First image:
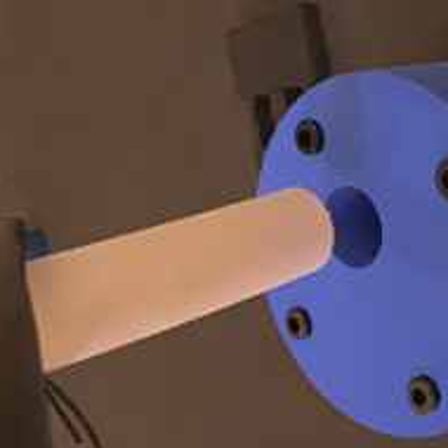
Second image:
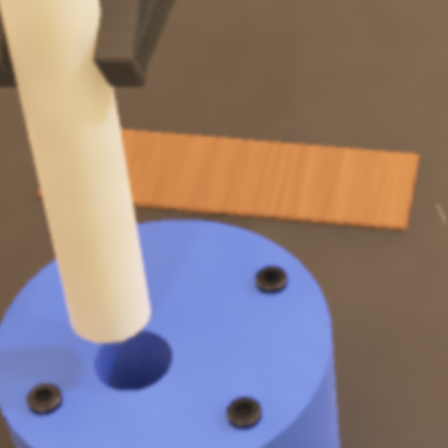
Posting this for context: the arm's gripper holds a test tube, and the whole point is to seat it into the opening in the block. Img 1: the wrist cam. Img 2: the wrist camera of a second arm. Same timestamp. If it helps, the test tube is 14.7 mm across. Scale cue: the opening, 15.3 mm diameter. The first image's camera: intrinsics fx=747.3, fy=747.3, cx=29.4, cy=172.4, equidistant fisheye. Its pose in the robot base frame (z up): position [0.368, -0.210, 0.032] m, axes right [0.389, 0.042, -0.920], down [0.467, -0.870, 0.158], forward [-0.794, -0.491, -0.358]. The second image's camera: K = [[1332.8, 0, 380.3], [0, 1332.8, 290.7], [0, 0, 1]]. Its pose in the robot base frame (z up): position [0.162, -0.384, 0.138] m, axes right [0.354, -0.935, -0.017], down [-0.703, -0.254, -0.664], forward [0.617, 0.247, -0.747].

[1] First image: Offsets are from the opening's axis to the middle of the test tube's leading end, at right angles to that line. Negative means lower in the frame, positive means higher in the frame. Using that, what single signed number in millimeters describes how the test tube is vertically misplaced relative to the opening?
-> +2.1 mm
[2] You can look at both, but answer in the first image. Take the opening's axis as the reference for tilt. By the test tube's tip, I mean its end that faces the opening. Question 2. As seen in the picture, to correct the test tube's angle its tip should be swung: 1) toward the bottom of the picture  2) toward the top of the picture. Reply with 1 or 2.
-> 1
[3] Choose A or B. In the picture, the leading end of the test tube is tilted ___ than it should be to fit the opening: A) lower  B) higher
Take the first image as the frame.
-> B
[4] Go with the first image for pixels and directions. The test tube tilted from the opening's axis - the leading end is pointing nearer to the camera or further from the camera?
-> Further
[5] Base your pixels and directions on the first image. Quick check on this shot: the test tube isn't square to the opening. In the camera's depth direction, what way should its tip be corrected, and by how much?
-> Toward the camera, 6°
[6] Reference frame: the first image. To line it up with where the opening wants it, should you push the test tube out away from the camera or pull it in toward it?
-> Push out
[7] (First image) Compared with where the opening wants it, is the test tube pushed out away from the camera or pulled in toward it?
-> Pulled in
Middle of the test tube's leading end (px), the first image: [303, 228]
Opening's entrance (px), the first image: [351, 227]
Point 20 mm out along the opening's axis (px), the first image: [268, 251]
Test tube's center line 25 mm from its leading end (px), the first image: [194, 266]
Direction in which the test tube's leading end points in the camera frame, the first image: [0.87, -0.18, 0.45]
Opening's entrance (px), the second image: [133, 360]
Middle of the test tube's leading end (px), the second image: [111, 319]
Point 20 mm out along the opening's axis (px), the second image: [116, 292]
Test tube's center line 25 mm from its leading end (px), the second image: [90, 215]
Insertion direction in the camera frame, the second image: [0.02, 0.66, 0.75]
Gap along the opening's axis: 12.2 mm
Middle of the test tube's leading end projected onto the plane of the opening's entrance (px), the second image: [121, 359]
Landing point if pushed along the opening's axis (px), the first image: [352, 215]
